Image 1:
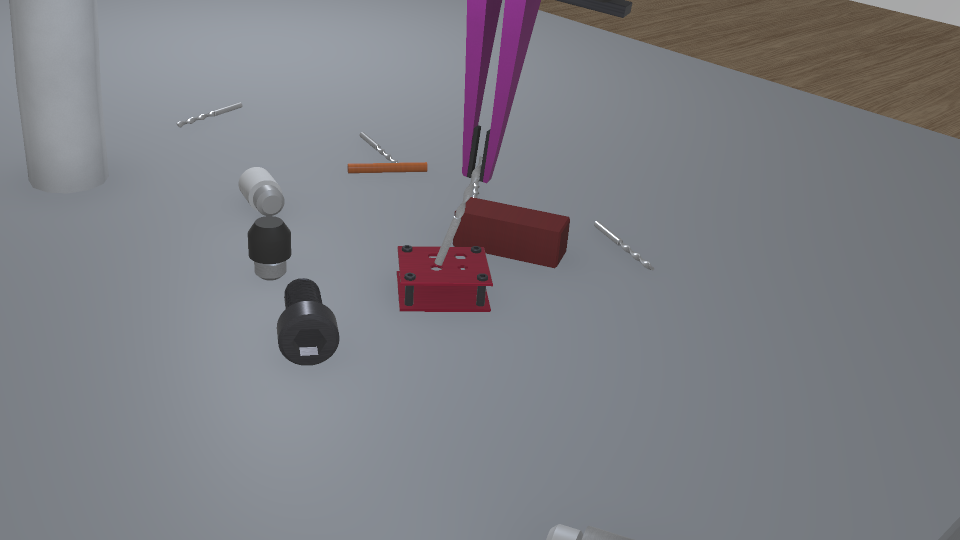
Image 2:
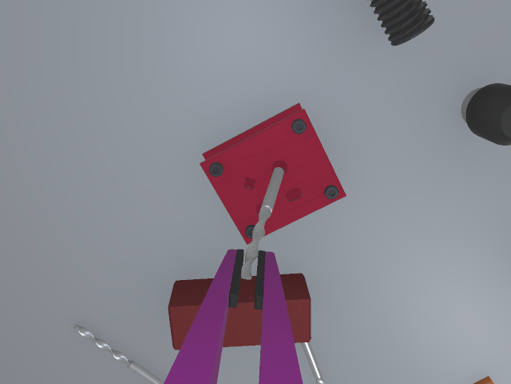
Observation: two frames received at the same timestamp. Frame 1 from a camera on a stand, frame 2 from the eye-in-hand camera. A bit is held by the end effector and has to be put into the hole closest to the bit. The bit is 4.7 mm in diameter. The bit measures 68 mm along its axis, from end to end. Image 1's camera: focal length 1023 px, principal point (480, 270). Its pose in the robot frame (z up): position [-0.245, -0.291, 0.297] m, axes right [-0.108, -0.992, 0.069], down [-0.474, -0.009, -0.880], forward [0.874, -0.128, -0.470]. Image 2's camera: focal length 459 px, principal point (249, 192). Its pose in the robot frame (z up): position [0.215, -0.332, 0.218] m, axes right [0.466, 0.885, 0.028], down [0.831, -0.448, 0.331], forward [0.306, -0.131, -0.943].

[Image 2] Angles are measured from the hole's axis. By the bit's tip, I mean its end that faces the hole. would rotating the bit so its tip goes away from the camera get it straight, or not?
yes
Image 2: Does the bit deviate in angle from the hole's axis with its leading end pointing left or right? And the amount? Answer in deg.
Right, 18.0°
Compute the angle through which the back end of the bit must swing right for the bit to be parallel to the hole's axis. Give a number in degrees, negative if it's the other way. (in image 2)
+18.0
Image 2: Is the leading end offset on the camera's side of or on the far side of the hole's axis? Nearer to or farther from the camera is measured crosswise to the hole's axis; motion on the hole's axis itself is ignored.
Far side
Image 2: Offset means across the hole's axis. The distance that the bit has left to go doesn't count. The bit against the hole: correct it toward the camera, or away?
toward the camera
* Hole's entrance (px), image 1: (436, 267)
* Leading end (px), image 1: (437, 264)
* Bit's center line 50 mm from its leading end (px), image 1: (470, 186)
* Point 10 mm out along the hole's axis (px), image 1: (437, 252)
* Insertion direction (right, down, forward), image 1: [-0.07, 0.88, 0.47]
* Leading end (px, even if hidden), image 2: (278, 171)
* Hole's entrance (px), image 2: (279, 168)
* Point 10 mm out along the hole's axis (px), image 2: (281, 174)
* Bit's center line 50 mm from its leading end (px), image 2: (256, 242)
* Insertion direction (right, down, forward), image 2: [-0.03, -0.33, 0.94]
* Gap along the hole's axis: 1.8 mm
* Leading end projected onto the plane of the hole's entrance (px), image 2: (278, 170)
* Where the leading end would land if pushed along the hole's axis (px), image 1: (437, 266)
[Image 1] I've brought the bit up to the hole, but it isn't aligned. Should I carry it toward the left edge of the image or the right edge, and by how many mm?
The left edge, 0.8 mm
